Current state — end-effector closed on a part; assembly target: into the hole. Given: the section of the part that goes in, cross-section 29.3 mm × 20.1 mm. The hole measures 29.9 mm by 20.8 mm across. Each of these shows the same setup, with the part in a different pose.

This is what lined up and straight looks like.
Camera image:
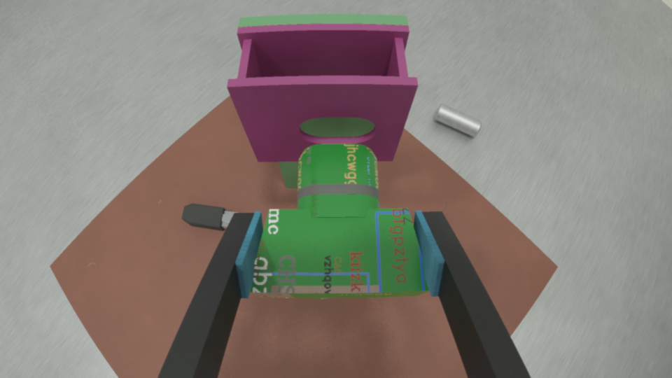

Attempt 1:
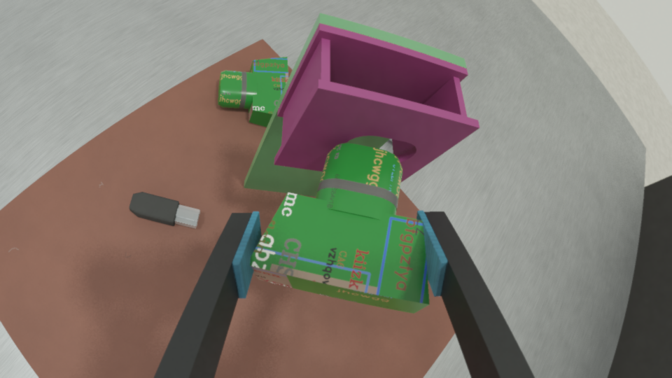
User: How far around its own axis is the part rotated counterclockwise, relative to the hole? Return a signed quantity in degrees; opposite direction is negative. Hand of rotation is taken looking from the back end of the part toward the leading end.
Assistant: +21
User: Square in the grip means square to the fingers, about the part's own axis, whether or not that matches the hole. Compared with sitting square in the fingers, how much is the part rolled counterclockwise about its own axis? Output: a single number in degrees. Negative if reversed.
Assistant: -1

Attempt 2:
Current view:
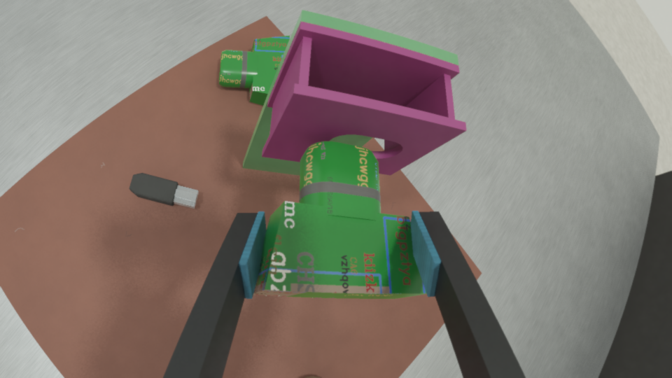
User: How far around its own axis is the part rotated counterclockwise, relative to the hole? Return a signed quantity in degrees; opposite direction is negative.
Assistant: -4
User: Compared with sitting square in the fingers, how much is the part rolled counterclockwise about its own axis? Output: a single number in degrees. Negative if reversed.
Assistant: -23

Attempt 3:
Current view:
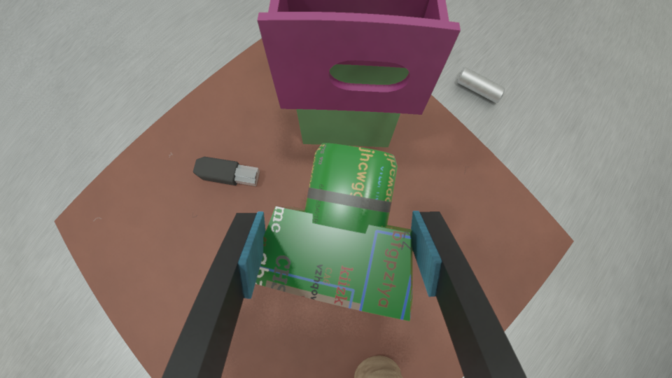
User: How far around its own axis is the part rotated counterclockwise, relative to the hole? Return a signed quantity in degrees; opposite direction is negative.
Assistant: +12
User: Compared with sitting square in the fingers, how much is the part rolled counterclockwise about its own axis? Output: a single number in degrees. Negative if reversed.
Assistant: +14

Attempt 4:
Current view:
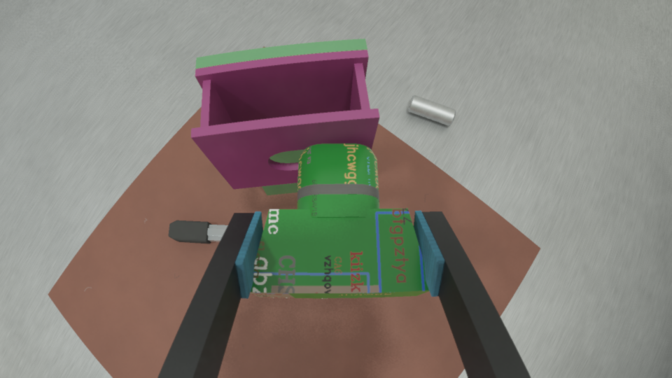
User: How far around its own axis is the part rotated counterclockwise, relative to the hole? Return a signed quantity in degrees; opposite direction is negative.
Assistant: 0
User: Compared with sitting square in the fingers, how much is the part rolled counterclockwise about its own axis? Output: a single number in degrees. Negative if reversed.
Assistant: 0

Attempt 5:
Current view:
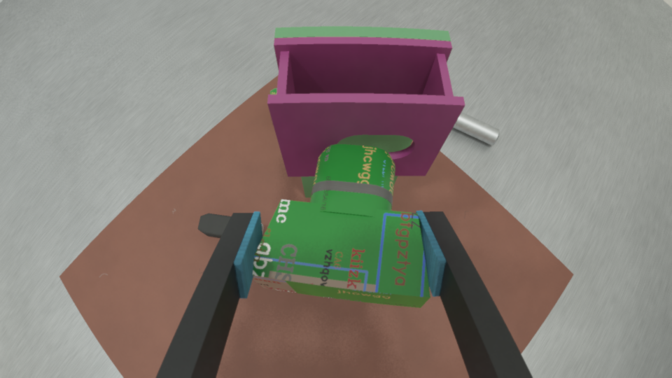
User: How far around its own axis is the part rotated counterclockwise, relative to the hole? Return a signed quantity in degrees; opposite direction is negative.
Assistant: +6
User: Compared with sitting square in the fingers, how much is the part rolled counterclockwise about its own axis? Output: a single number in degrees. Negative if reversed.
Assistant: +5

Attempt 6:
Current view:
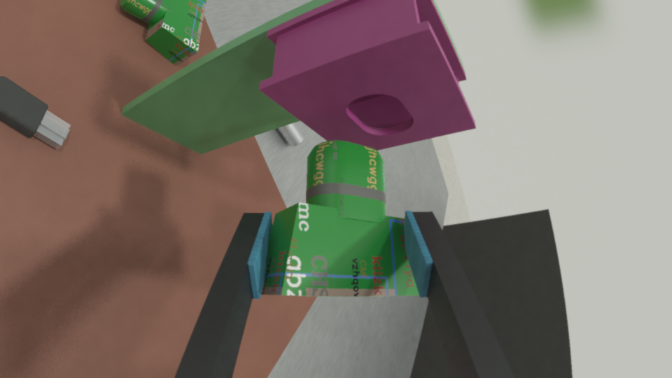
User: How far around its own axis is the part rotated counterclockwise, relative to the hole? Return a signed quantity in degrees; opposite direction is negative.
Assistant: +28
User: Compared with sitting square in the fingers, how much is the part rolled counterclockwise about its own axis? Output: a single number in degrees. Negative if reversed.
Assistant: -31

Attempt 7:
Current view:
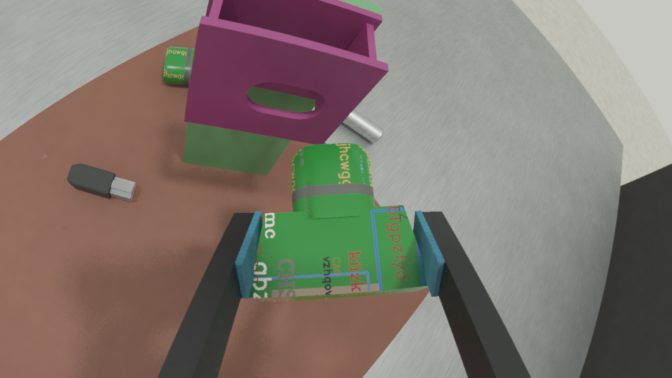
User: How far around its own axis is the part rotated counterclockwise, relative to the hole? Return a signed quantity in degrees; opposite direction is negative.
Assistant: +24
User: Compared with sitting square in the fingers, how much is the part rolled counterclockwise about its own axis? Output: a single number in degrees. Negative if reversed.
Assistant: 0
